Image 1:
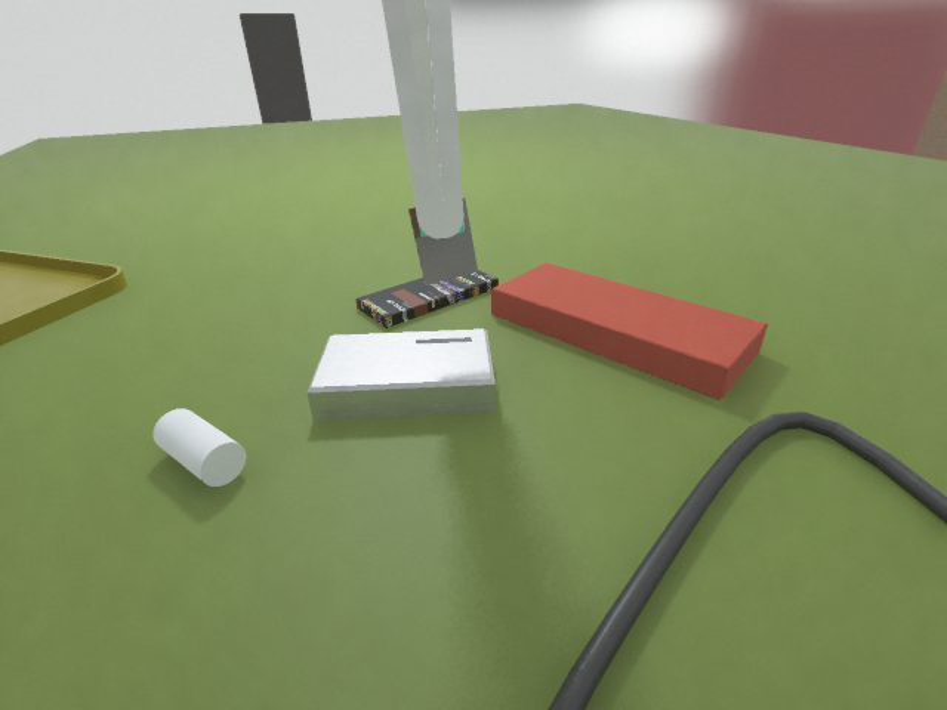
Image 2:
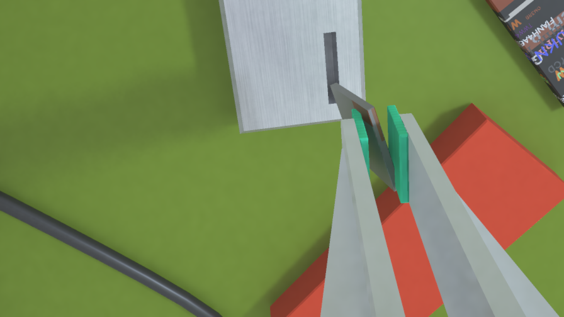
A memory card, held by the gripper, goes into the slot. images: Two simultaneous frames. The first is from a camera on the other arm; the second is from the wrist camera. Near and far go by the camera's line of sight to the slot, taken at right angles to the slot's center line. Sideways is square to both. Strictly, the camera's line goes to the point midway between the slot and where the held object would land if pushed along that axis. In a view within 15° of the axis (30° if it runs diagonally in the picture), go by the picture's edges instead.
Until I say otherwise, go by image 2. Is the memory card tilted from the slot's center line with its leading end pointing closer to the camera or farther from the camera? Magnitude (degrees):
6 degrees farther
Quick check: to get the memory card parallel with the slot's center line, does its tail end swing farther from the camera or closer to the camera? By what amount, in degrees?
6 degrees farther
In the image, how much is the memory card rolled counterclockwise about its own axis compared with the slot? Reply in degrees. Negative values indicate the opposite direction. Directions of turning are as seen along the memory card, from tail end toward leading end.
14
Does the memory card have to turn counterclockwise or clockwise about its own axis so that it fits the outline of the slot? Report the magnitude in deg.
14 degrees clockwise
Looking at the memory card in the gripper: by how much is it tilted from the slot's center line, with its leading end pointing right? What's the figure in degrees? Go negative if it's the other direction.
-11
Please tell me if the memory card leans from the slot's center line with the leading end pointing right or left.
left
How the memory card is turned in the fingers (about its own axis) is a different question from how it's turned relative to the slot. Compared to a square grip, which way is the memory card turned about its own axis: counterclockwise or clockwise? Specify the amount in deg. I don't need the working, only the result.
15 degrees counterclockwise
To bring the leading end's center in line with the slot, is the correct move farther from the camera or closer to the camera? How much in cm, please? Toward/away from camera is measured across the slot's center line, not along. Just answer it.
0.46 cm closer
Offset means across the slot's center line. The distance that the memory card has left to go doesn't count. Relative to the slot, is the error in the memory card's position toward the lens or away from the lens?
Away from the lens
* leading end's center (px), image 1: (451, 278)
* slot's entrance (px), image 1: (443, 340)
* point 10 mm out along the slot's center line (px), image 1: (442, 321)
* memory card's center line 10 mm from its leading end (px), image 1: (447, 255)
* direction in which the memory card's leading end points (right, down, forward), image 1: [0.18, 0.91, 0.37]
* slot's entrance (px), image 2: (332, 69)
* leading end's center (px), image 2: (345, 119)
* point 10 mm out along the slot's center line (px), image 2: (336, 79)
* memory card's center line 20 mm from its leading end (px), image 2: (368, 137)
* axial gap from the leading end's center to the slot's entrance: 3.14 cm
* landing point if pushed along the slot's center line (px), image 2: (331, 82)
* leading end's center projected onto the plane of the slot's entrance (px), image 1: (454, 340)
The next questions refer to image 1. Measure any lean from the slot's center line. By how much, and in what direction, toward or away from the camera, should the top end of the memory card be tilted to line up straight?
10° toward the camera
